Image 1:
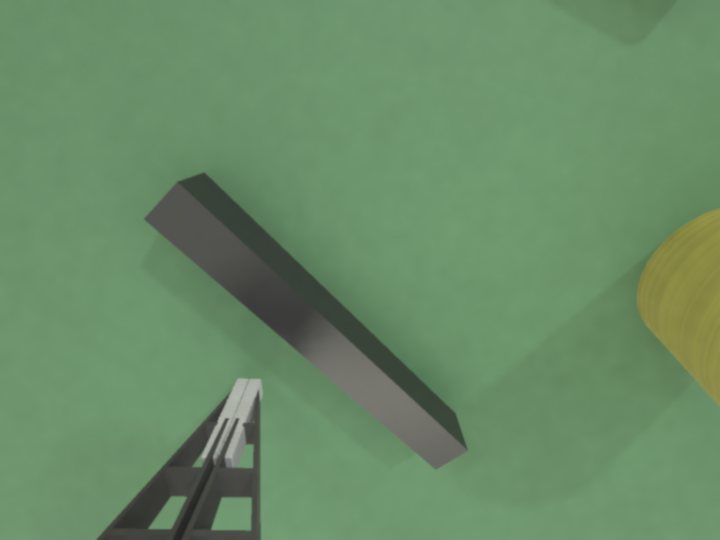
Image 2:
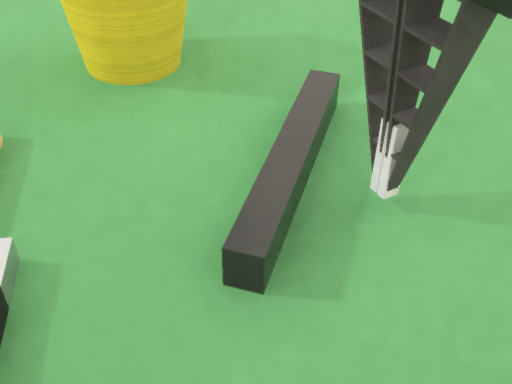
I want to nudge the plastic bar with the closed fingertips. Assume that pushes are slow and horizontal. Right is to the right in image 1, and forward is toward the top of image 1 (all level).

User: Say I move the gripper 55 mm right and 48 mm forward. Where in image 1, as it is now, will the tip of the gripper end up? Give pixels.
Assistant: (380, 285)

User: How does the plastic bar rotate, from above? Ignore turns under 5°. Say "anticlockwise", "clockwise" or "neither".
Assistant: clockwise
